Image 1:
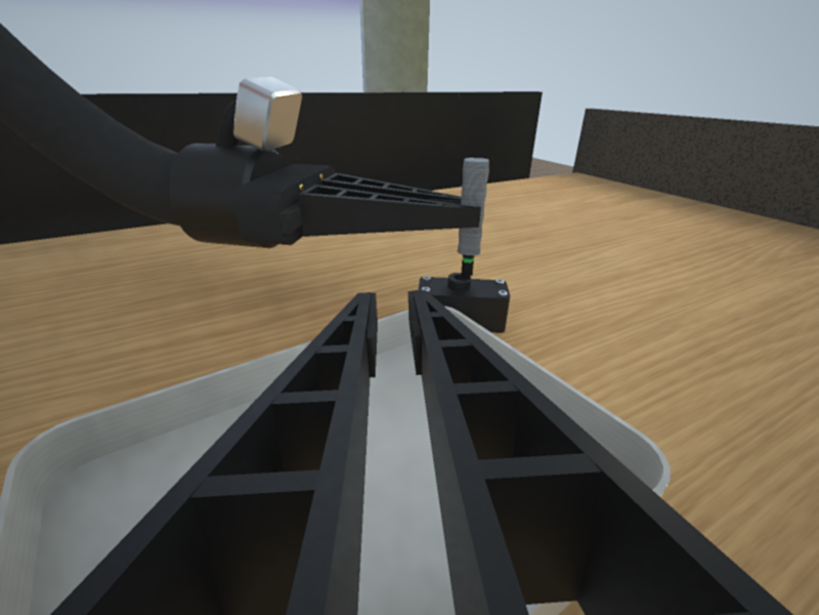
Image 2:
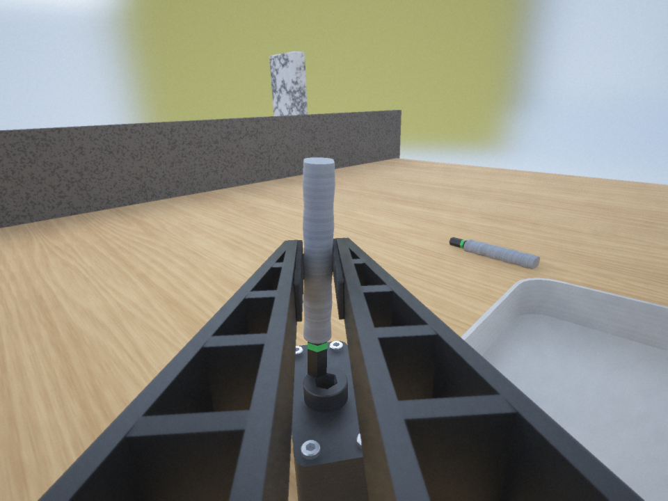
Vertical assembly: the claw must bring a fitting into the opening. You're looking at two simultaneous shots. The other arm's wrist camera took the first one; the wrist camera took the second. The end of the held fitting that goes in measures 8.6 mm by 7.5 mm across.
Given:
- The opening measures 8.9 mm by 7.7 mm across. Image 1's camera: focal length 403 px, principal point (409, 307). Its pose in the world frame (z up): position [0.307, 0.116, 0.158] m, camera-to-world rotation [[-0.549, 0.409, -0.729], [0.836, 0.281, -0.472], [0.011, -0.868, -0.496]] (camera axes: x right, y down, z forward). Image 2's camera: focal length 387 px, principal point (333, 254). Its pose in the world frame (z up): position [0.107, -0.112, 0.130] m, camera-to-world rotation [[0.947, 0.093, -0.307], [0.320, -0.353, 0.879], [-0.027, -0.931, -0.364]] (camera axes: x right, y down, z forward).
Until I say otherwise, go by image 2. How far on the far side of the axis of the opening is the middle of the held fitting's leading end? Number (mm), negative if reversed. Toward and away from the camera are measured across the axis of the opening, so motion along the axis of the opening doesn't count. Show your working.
Image 2: leading end at (317, 371), opening at (325, 380)
Image 1: leading end at (466, 274), opening at (459, 277)
Let g be the gap along the axis, d the offset away from image 2's camera, and s the offset to the right in image 2
s ≈ -3.1 mm
In image 2 it looks 3.7 mm out along the axis: 0.77 g + 0.63 d + 0.01 s = 3.7
In image 1 it looks 5.1 mm across the axis (right is positive): 1.0 d - 0.05 s = 5.1
Solving: g = 0.8 mm, d = 4.9 mm
Answer: 4.9

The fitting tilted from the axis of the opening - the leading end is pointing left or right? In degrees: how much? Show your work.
Leading end at (317, 371)
50 mm back along its center line: (318, 252)
If it were straight, that would be at (310, 252)
The difference has a component of 7.1 px right
At about 2.88 px/mm, that's 7.1 / 2.88 = 2.5 mm
Its back end leans asin(2.5 / 50) = 3° that way, so its leading end points left
Answer: 3° left
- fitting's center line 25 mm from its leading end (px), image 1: (469, 243)
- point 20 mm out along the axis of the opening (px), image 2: (323, 336)
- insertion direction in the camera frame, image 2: [0.03, 0.93, 0.36]
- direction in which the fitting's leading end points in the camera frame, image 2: [-0.02, 0.93, 0.36]
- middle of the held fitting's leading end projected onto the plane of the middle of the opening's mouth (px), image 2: (317, 372)
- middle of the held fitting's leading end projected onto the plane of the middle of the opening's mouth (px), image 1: (466, 275)
